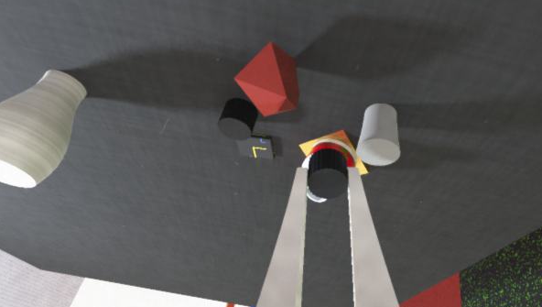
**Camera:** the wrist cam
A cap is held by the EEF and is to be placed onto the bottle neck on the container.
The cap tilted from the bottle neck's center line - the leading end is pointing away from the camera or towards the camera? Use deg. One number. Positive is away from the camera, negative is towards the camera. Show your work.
Leading end at (327, 163)
10 mm back along its center line: (327, 174)
If it were straight, that would be at (322, 174)
The difference has a component of 1.5 px towards the camera
At about 1.28 px/mm, that's 1.5 / 1.28 = 1.2 mm
Its tail end leans asin(1.2 / 10) = 7° that way, so its leading end points away from the camera
Final answer: +7

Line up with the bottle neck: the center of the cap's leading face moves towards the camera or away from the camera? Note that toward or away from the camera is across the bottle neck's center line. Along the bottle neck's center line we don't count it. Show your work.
Leading end at (327, 163), bottle neck at (316, 193)
Gap along the axis ≈ 7.5 mm
Pushed straight on, it lands at (331, 156)
Its miss has a component of 40.3 px towards the camera
Scale that way ≈ 1.13 px/mm
Offset = 40.3 / 1.13 = 35.7 mm
Final answer: Away

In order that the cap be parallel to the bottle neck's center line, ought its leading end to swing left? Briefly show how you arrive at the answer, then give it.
Leading end at (327, 163)
10 mm back along its center line: (327, 174)
If it were straight, that would be at (322, 174)
The difference has a component of 5.1 px right
At about 1.8 px/mm, that's 5.1 / 1.8 = 2.8 mm
Its tail end leans asin(2.8 / 10) = 16° that way, so its leading end points left
Final answer: No
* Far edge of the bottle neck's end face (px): (312, 200)
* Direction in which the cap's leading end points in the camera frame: [0.00, -0.66, 0.75]
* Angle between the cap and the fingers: 0 deg
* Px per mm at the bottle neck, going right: 1.5
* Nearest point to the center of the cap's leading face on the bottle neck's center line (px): (312, 201)
